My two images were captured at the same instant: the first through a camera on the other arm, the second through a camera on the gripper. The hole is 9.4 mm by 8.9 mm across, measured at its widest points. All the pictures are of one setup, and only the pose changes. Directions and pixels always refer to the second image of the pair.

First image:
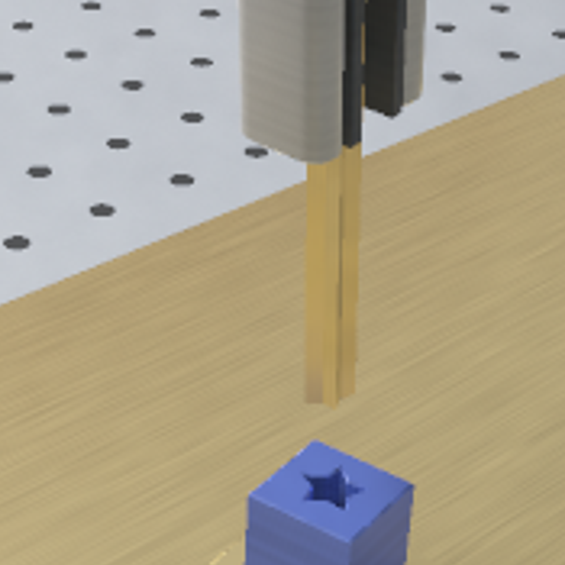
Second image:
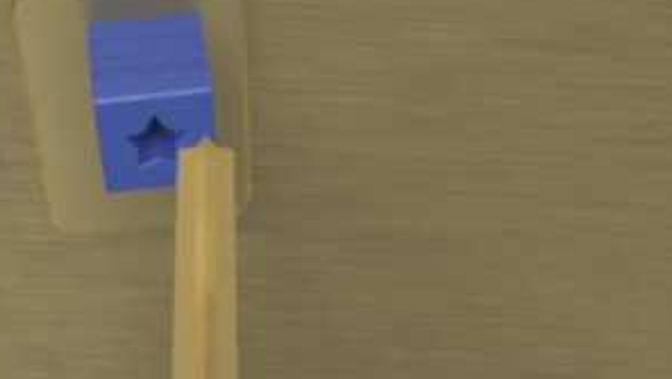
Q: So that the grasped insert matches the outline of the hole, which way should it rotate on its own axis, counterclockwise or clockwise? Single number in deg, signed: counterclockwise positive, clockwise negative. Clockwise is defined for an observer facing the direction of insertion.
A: +3

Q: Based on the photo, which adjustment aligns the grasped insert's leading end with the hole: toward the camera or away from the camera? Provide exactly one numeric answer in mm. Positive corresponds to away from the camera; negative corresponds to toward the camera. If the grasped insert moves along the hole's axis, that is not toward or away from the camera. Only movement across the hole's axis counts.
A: +5.5

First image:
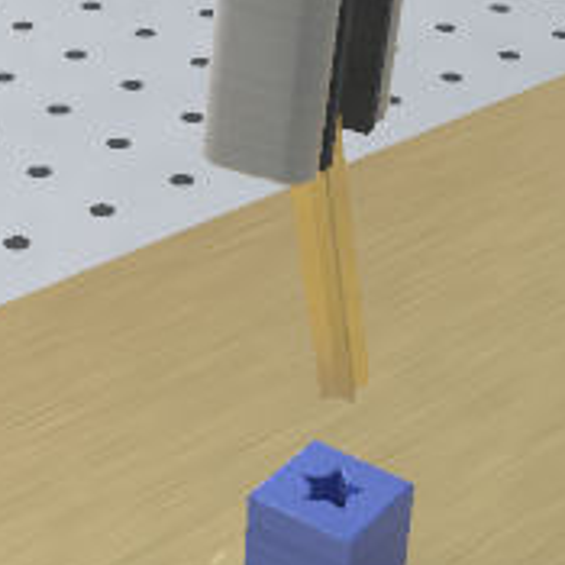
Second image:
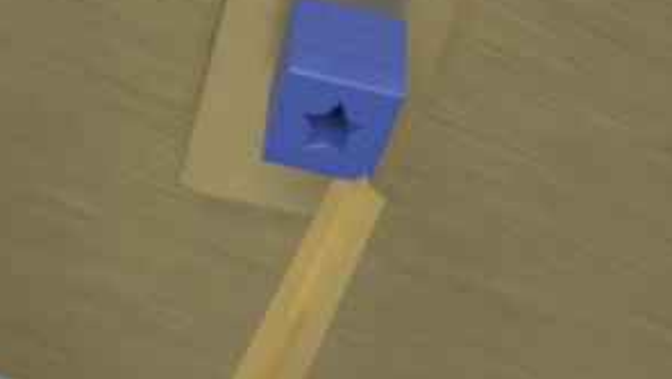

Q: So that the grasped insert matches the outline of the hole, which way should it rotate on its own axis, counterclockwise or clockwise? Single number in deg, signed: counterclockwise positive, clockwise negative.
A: -1

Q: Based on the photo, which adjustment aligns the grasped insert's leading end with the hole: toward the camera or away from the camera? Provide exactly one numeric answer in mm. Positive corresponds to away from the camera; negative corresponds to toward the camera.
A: +1.0

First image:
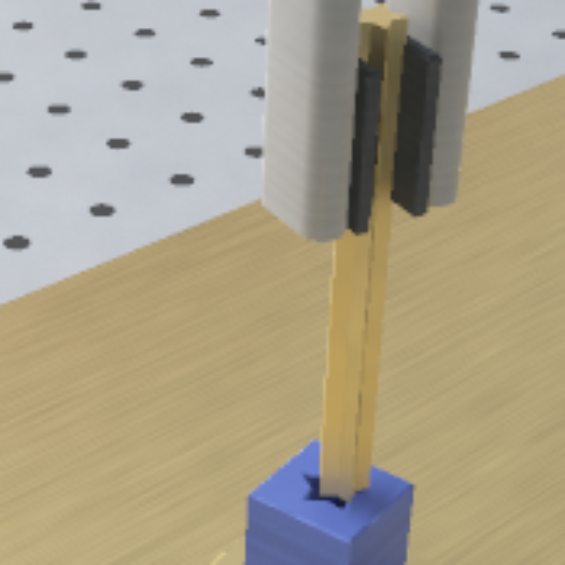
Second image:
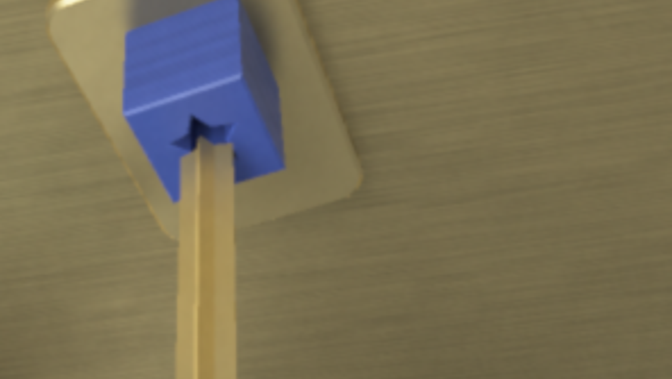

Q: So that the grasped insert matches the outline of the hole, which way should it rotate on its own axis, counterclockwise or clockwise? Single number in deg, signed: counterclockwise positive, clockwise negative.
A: +2

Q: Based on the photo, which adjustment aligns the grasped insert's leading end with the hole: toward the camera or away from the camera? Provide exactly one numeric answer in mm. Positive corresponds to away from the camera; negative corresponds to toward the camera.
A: -1.4
